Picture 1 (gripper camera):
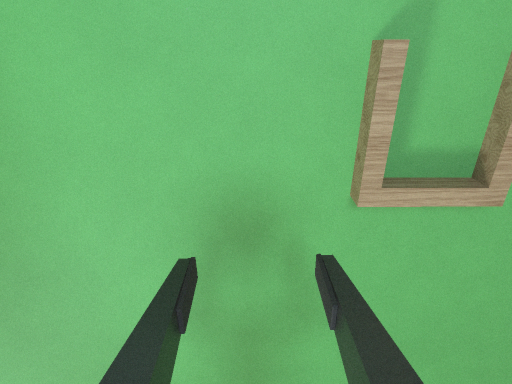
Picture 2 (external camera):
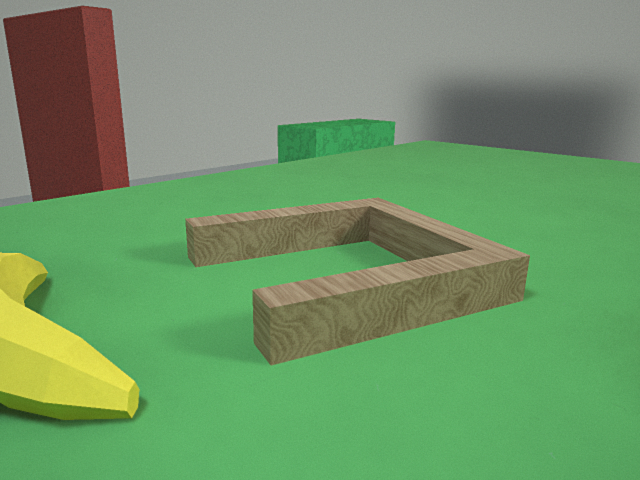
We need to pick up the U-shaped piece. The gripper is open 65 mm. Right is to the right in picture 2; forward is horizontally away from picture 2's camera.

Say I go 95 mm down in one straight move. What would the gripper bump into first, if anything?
Nothing
